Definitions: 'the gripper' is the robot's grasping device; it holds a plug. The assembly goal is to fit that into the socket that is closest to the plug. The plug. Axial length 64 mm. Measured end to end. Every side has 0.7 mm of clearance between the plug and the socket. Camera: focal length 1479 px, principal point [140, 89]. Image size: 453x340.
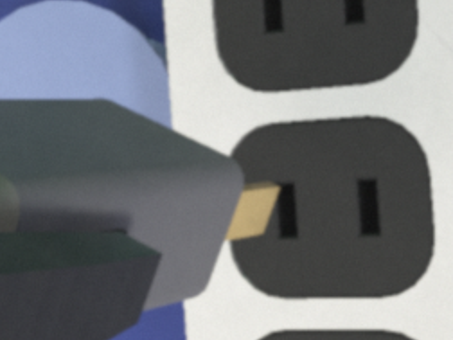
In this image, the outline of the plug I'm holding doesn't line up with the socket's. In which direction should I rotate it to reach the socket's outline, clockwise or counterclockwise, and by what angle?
Counterclockwise, 26°.

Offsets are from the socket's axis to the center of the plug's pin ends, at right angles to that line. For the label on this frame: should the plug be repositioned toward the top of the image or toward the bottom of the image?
Bottom

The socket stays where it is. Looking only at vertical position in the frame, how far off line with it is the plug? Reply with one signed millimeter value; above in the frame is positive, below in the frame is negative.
+4.9 mm
